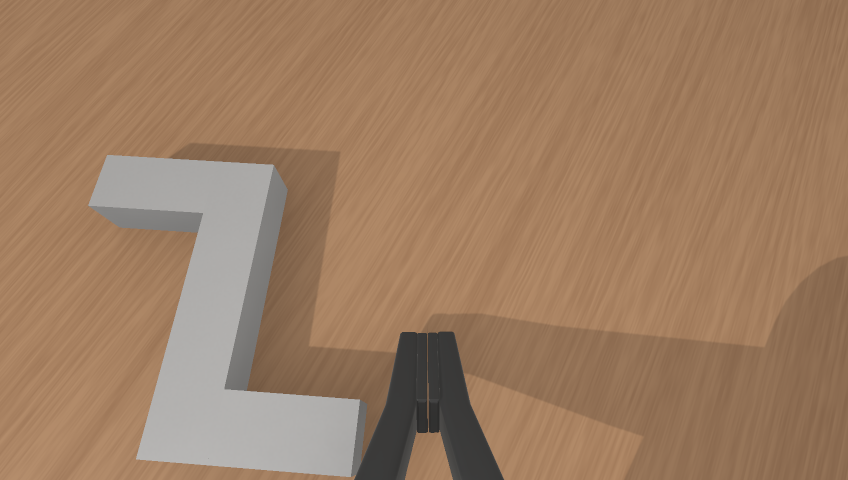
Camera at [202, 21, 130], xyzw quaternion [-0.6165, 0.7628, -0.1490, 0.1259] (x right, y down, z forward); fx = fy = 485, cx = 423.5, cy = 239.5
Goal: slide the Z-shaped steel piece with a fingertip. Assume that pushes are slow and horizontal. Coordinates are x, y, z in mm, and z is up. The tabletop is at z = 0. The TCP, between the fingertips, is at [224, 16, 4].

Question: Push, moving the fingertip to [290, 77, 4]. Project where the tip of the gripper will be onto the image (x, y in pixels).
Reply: [184, 172]

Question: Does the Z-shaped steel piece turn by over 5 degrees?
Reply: Yes
